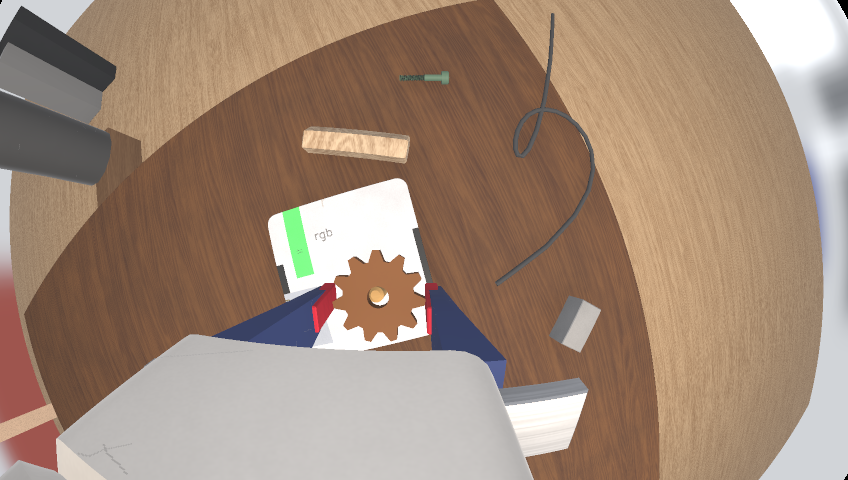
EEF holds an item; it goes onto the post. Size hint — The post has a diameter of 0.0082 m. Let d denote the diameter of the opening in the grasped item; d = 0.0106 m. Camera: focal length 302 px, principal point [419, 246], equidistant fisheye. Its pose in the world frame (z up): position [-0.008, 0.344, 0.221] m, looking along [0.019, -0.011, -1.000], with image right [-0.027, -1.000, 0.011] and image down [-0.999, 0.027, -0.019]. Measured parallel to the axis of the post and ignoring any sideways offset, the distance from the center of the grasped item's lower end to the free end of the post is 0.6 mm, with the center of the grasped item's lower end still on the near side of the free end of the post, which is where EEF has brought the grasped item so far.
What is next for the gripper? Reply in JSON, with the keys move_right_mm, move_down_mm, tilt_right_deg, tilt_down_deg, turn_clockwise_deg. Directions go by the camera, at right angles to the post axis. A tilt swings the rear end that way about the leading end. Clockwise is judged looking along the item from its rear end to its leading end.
{"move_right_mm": -2.2, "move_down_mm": 0.2, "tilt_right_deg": -1, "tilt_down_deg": -1, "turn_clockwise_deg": 0}
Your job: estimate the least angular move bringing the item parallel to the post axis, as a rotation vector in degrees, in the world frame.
[-1, 1, 0]
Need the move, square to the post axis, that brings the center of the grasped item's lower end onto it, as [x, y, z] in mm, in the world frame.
[-0.1, 2.2, 0.0]
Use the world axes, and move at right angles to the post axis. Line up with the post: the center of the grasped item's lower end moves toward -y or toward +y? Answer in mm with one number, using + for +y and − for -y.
2
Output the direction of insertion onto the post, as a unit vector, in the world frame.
[0.00, 0.00, -1.00]
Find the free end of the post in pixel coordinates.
[375, 295]
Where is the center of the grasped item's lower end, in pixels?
[379, 294]
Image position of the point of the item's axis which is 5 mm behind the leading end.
[378, 296]
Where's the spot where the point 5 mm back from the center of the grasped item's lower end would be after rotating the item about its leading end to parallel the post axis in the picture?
[378, 296]
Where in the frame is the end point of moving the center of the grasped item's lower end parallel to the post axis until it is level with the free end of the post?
[379, 294]
